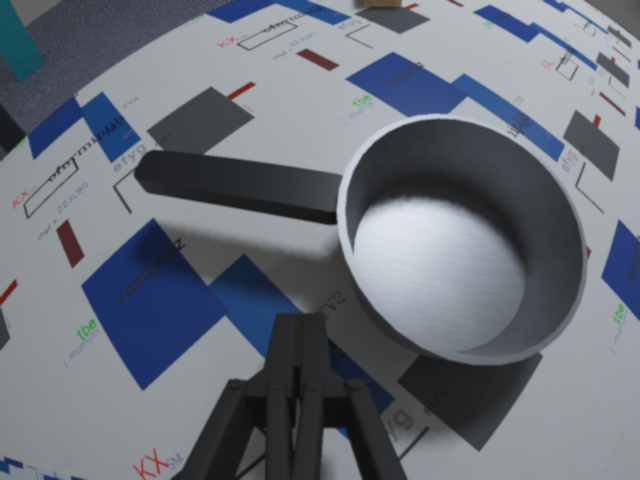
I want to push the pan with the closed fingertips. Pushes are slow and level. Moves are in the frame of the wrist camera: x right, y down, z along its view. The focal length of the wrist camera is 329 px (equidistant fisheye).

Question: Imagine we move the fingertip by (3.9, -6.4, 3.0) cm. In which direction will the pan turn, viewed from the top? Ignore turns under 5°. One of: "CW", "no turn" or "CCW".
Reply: CW
